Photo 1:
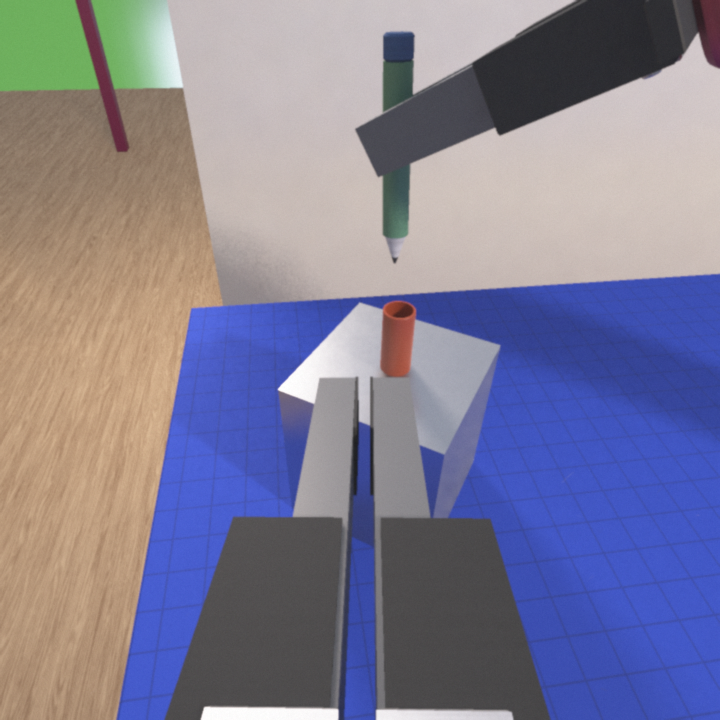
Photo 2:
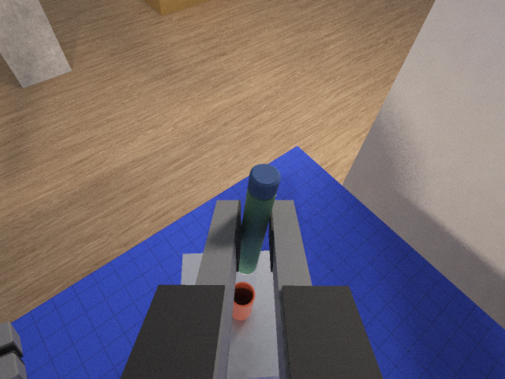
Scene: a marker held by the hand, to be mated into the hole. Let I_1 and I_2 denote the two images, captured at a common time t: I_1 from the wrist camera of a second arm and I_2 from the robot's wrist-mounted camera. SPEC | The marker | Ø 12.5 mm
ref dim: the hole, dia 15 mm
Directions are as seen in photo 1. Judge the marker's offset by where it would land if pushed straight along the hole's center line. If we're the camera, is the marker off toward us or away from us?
away from us

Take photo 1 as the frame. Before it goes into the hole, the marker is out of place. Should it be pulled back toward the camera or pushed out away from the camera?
Pulled back

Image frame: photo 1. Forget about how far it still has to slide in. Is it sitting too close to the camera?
No

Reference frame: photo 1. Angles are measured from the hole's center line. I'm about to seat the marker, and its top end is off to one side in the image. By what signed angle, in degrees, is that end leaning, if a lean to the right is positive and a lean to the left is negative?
-2°

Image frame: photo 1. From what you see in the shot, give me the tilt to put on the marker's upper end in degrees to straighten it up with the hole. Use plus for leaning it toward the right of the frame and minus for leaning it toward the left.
2°

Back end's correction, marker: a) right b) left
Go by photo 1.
a

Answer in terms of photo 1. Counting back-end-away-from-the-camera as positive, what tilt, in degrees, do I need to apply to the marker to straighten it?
-4 degrees

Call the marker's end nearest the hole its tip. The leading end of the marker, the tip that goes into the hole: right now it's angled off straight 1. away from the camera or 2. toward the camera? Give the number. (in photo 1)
2

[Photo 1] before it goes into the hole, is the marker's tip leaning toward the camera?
yes

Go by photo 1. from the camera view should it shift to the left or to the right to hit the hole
to the right

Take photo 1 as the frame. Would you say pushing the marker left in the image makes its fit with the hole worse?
Yes

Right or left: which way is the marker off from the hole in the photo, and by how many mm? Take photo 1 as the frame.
Left, 4.0 mm
